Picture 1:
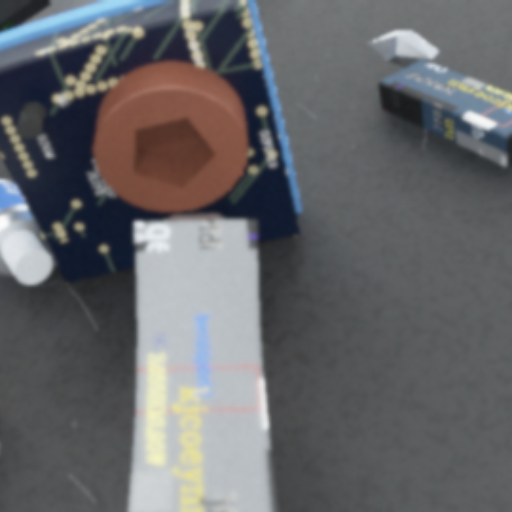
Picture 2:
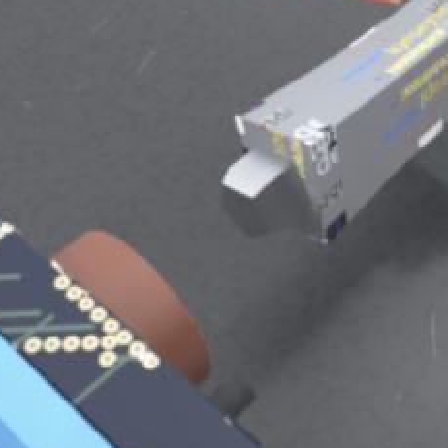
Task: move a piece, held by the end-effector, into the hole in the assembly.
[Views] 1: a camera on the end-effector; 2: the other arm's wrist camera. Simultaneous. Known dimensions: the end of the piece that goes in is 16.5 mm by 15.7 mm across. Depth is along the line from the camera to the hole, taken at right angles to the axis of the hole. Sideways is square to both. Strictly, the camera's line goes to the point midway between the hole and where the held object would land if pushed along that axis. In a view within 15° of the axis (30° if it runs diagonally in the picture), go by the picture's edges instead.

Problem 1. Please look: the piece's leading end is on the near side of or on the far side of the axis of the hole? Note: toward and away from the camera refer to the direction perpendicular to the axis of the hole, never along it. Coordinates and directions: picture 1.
far side

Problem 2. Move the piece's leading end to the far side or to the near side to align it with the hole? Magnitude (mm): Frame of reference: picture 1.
2 mm to the near side

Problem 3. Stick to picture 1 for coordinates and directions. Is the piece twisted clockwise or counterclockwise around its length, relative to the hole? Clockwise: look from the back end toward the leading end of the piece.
clockwise

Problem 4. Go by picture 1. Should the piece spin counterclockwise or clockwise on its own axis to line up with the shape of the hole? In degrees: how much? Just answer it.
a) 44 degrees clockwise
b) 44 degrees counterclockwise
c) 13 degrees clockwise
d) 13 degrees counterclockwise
d

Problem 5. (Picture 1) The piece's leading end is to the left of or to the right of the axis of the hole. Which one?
right

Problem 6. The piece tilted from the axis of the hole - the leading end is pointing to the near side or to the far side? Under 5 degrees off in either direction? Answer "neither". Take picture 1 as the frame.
neither

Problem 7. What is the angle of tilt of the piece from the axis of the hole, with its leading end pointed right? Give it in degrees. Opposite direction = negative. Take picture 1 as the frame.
0
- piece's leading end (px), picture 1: (196, 238)
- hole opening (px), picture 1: (170, 153)
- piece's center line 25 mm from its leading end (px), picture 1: (198, 329)
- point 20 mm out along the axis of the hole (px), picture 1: (170, 206)
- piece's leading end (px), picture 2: (243, 212)
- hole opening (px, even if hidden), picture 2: (146, 306)
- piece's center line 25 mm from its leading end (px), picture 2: (324, 147)
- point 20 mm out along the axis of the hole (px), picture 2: (227, 239)
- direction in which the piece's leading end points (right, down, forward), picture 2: [-0.67, 0.56, -0.49]
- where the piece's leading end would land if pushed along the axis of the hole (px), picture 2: (132, 302)
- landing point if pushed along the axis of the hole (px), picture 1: (194, 160)
